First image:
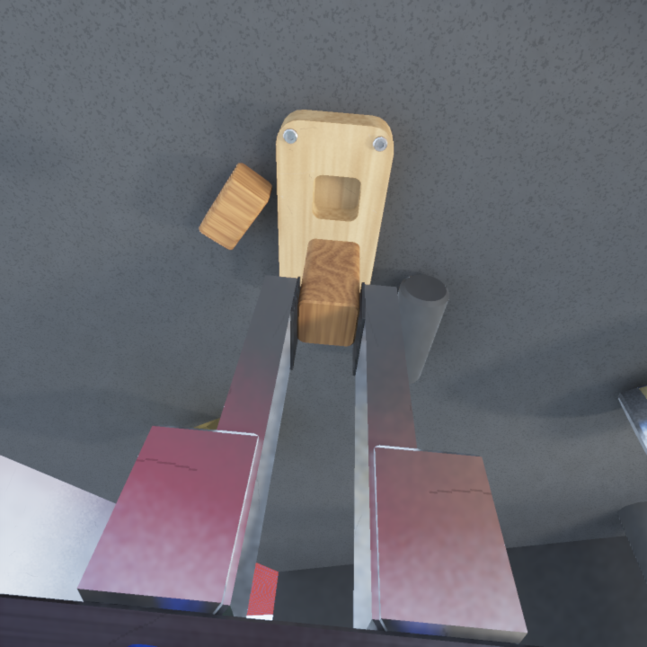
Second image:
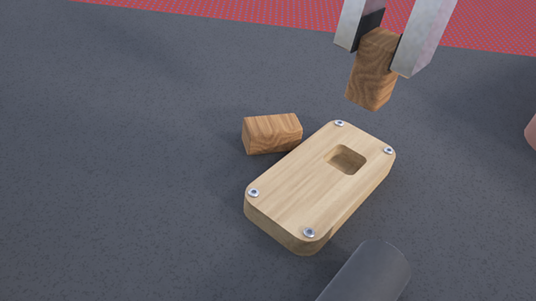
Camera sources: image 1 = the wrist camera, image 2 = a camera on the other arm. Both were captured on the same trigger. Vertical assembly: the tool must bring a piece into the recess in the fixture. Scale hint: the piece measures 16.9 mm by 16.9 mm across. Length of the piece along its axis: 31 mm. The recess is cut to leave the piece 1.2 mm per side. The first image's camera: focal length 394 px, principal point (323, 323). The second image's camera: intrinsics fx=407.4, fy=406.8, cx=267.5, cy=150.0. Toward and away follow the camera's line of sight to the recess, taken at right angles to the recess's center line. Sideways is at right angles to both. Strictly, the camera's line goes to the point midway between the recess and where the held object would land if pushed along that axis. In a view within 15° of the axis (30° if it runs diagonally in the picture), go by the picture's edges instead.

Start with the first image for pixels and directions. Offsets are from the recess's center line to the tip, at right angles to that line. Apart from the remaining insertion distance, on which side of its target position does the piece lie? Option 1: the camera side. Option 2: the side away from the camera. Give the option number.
2

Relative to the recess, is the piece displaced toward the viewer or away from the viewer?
Away from the viewer

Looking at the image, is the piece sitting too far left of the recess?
No
